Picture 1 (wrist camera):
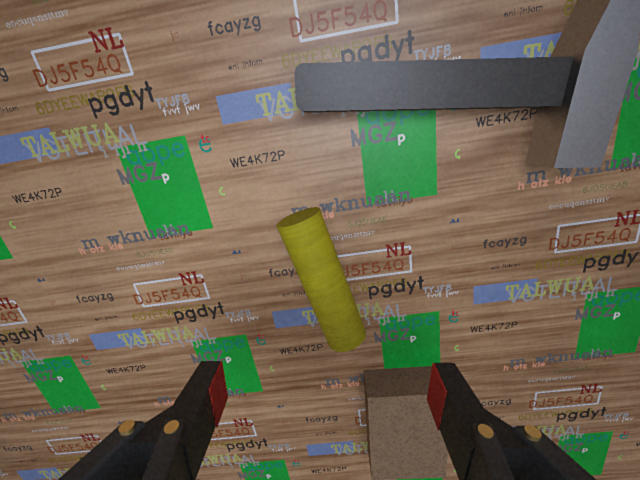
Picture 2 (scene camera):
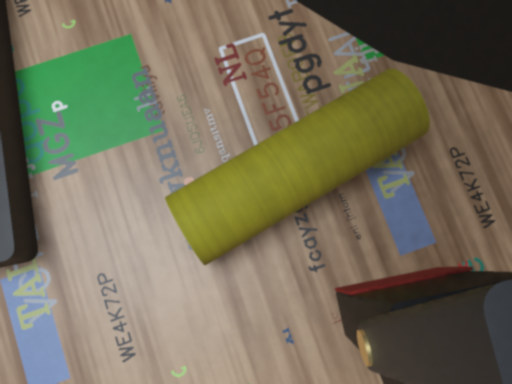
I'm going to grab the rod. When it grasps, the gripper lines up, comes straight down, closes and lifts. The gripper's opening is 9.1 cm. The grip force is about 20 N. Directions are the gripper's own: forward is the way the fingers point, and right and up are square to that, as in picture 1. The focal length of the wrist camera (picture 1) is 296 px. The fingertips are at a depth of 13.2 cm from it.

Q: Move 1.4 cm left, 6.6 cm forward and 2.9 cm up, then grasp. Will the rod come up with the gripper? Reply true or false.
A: false

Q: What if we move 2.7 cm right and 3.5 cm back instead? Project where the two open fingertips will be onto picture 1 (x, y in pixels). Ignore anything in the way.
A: (271, 462) and (544, 466)

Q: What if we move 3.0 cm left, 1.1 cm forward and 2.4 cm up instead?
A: (161, 320) and (361, 321)

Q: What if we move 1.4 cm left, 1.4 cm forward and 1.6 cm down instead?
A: (211, 381) and (388, 382)

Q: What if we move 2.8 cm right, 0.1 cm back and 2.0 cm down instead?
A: (290, 414) and (486, 416)
